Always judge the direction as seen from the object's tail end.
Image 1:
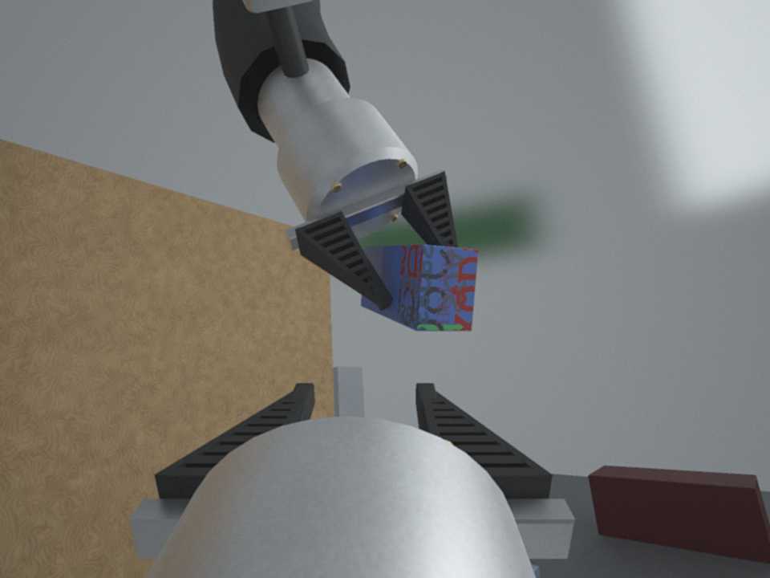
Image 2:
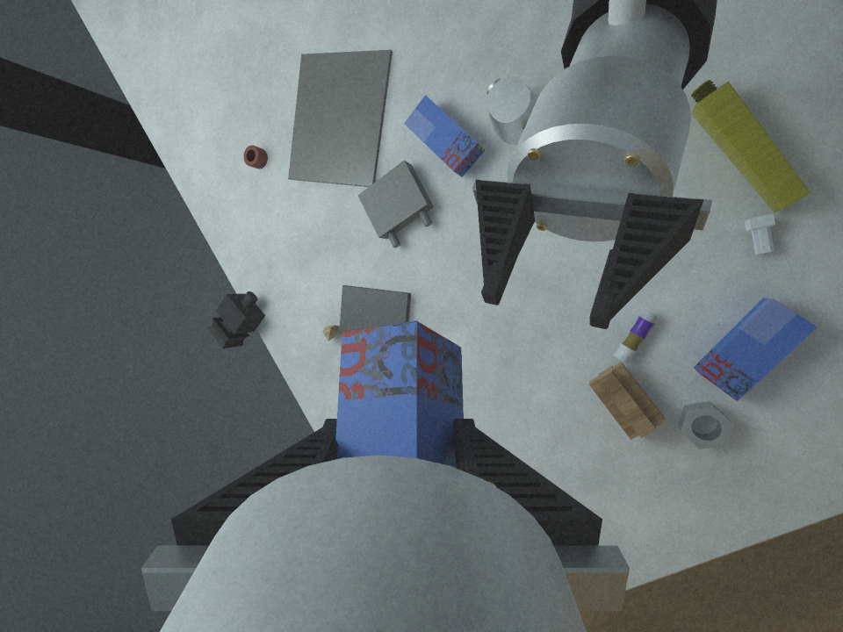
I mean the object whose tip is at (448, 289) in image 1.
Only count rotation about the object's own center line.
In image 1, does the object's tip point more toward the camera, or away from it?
Toward
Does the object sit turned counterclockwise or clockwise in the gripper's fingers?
Counterclockwise
